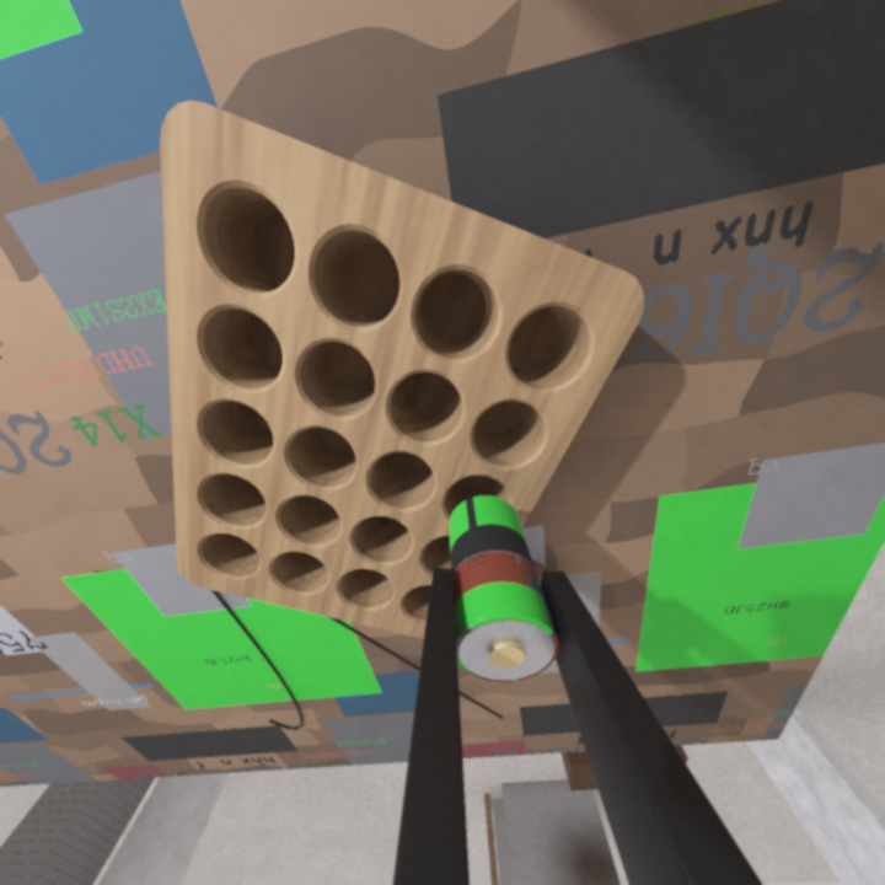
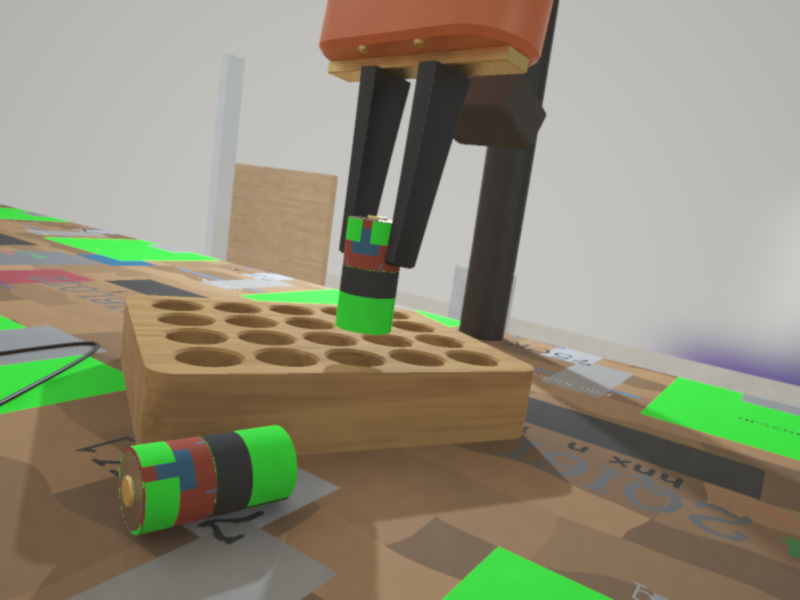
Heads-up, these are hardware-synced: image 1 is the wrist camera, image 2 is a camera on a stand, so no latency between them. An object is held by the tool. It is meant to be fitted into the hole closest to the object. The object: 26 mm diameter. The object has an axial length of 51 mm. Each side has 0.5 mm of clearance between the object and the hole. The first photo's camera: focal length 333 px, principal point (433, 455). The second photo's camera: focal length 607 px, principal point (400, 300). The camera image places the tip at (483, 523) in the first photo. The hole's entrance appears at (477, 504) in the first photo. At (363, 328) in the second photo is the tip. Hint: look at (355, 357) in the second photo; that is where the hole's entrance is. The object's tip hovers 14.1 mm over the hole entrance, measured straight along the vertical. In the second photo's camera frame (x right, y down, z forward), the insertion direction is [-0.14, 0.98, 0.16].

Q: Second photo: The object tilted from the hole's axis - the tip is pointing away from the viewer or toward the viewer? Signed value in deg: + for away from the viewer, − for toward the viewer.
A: 0
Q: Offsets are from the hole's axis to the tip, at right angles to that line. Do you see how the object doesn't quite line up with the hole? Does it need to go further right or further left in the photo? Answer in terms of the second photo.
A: It needs to go further left.
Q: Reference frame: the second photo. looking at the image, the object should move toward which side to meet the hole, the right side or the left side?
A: the left side
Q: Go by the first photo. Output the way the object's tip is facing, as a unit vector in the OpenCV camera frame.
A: [0.02, -0.45, 0.89]
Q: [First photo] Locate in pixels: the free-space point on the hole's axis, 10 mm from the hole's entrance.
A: (479, 519)
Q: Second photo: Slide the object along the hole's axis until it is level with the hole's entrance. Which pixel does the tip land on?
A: (359, 357)
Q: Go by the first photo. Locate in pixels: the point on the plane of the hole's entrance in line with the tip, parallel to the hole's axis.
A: (479, 502)
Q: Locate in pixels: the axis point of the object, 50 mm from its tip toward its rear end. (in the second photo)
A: (377, 219)
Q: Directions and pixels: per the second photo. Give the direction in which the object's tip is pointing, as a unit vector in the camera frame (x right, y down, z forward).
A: [-0.14, 0.98, 0.16]
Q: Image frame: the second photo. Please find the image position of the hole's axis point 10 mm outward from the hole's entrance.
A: (358, 336)
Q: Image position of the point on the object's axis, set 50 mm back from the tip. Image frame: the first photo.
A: (506, 652)
